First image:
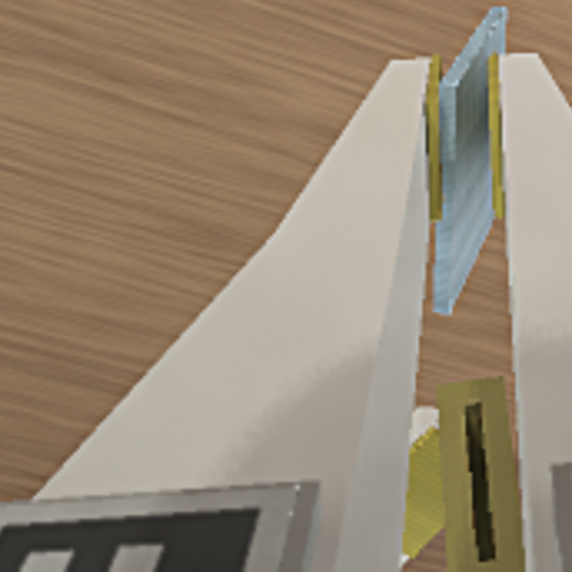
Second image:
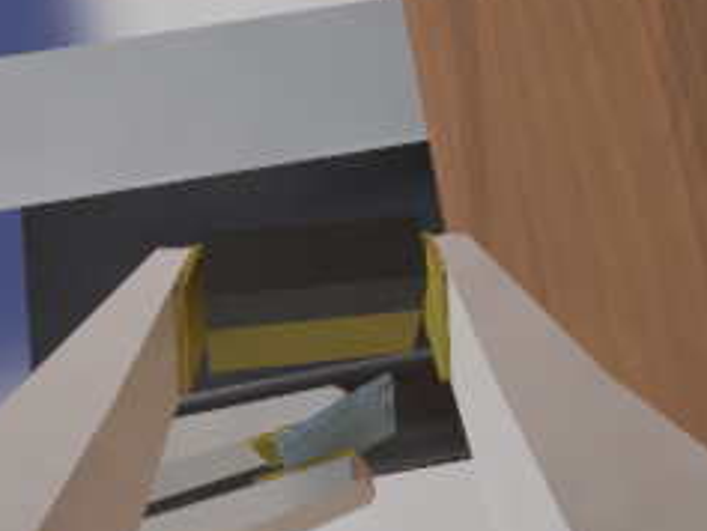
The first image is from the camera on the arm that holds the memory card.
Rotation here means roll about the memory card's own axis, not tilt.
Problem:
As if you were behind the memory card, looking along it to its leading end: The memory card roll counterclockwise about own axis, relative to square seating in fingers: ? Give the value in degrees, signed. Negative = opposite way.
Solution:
-17
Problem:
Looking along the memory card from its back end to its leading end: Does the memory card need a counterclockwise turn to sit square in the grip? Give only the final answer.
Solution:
Yes
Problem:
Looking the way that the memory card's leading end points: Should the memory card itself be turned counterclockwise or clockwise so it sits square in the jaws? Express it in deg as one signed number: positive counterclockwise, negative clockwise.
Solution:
17
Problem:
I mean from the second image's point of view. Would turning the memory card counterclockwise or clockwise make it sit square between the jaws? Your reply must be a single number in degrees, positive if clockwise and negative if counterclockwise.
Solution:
17
